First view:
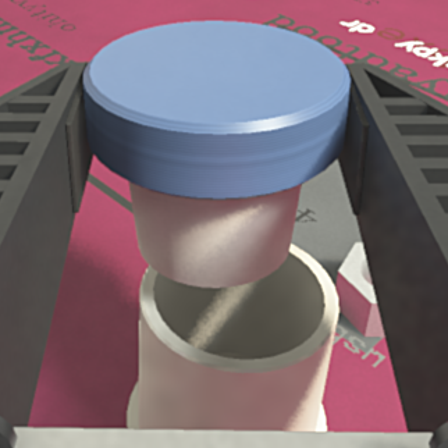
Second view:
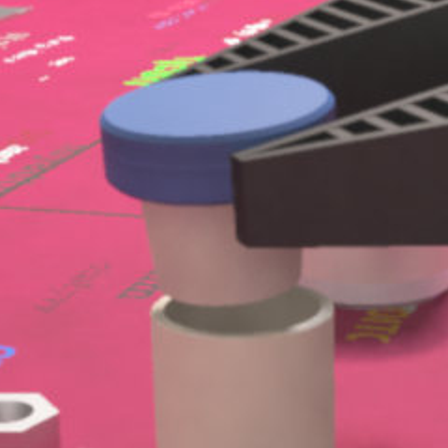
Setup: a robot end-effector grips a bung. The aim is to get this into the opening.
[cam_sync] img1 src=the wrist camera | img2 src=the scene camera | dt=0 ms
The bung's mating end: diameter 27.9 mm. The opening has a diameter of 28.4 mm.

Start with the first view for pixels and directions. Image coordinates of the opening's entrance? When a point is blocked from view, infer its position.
(239, 292)
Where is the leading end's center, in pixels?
(214, 238)
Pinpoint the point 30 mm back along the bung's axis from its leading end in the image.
(216, 71)
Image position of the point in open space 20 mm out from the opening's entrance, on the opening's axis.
(248, 195)
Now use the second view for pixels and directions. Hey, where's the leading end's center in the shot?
(229, 277)
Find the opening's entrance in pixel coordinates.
(242, 307)
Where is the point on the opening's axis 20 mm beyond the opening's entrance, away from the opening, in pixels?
(239, 197)
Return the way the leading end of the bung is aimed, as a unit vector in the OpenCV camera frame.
[0.09, 0.90, 0.43]
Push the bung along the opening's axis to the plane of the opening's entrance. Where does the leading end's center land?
(230, 318)
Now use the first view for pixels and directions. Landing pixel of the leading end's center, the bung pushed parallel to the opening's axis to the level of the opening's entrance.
(211, 272)
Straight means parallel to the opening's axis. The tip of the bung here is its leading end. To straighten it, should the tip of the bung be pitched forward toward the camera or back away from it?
The tip should be pitched back away from the camera.
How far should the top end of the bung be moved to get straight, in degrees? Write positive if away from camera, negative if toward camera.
-4.1°
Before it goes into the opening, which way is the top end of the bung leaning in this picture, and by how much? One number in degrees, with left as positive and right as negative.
3.1°
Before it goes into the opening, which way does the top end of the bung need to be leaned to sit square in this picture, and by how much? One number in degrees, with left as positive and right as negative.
-3.1°
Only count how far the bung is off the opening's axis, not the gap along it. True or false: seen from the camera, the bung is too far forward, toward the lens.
False
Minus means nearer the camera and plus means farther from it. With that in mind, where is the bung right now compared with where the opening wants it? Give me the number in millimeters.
+4 mm
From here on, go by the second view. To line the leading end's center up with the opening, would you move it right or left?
Right
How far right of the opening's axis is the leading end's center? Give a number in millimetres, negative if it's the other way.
-2
